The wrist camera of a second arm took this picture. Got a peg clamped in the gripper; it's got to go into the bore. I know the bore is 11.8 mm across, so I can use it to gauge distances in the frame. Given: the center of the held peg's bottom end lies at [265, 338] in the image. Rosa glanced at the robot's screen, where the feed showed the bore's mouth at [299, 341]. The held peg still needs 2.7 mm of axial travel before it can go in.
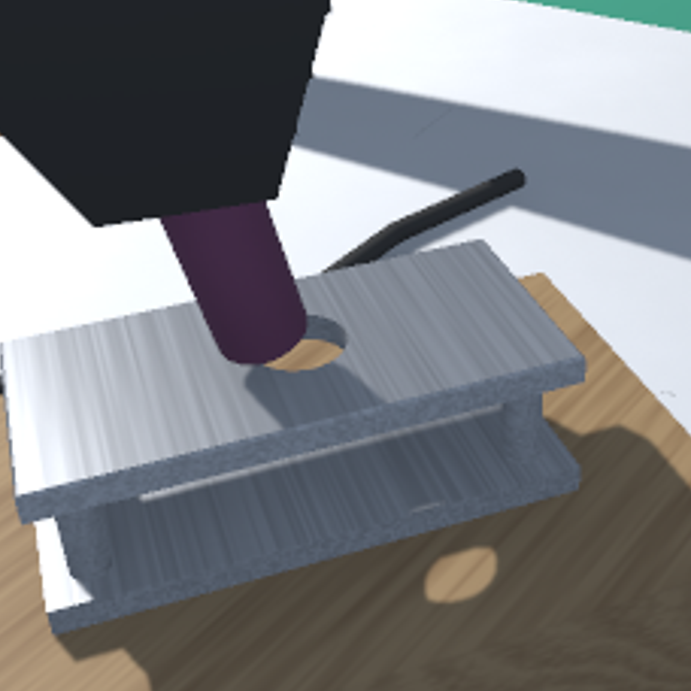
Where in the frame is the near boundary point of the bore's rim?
[302, 370]
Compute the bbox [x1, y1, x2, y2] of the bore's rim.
[250, 314, 347, 370]
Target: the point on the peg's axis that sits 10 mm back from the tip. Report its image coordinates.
[241, 278]
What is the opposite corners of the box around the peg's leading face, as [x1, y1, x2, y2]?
[233, 314, 298, 363]
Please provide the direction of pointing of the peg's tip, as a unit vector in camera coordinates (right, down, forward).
[0.22, 0.71, 0.68]
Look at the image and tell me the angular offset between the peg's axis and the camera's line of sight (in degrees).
46.9
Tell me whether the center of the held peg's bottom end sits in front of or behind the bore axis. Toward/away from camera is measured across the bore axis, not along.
in front
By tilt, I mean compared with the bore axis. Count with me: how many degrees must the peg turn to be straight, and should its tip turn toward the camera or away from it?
10.2 degrees, toward the camera.
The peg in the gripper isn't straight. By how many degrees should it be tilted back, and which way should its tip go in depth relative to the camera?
10.2°, tip toward the camera
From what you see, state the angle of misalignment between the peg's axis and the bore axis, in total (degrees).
14.9
